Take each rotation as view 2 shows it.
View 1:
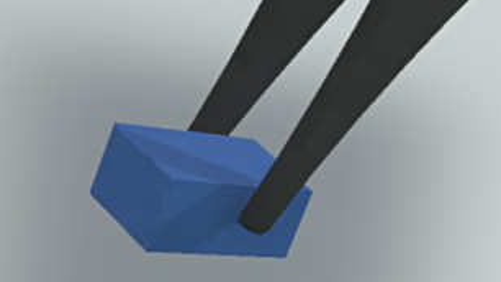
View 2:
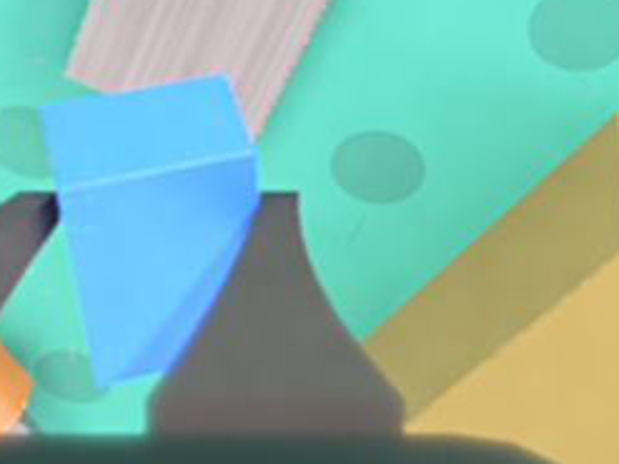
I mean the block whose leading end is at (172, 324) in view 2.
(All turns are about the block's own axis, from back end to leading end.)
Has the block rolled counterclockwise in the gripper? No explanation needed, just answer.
yes
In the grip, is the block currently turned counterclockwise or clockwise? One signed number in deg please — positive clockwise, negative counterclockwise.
-16
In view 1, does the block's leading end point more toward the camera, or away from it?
toward
